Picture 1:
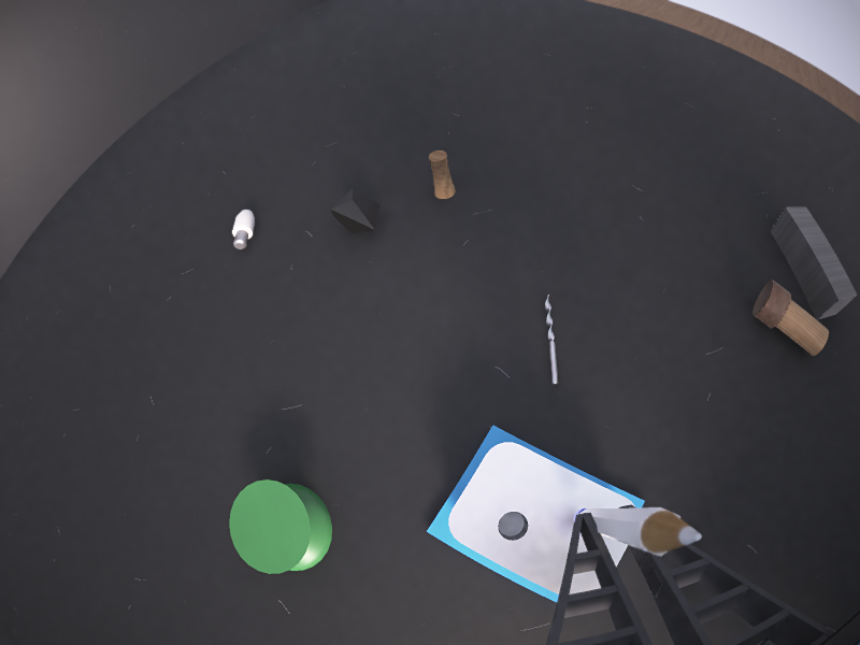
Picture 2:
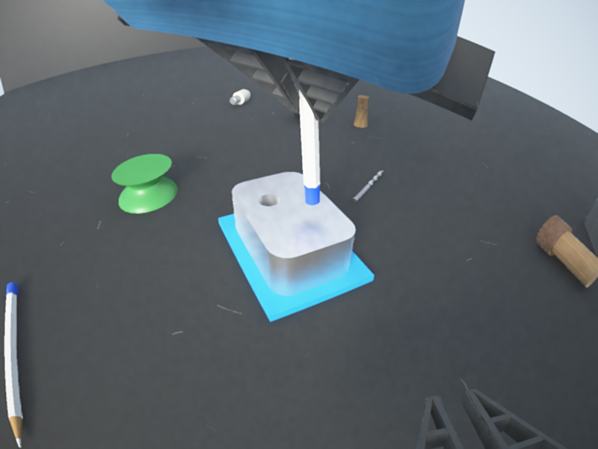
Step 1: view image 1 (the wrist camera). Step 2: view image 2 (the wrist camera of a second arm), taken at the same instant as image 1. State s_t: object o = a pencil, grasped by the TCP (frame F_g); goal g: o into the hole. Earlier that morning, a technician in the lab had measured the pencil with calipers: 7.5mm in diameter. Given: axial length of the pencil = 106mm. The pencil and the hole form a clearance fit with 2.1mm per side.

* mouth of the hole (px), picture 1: (513, 526)
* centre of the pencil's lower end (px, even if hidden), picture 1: (583, 517)
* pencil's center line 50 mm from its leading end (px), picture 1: (608, 522)
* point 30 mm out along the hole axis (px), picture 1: (516, 529)
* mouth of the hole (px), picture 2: (268, 200)
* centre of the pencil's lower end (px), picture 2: (312, 202)
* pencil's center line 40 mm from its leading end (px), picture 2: (309, 126)
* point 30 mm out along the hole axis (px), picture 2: (267, 149)
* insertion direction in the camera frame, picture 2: [-0.02, 0.79, 0.62]
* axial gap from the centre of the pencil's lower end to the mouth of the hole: 0.7 cm
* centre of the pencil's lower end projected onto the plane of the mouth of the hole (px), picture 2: (311, 214)
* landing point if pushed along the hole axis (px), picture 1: (579, 517)
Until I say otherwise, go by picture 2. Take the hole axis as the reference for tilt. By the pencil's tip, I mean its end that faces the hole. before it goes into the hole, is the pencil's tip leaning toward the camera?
yes
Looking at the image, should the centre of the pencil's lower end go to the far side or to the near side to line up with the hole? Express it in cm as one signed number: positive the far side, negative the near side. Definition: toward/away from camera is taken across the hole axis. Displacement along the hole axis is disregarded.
1.3
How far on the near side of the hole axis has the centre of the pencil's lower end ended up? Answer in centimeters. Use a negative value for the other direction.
1.3
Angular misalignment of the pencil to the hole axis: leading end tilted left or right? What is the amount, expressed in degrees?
right, 4 deg
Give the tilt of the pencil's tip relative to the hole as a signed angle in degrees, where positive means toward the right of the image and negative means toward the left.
+4°
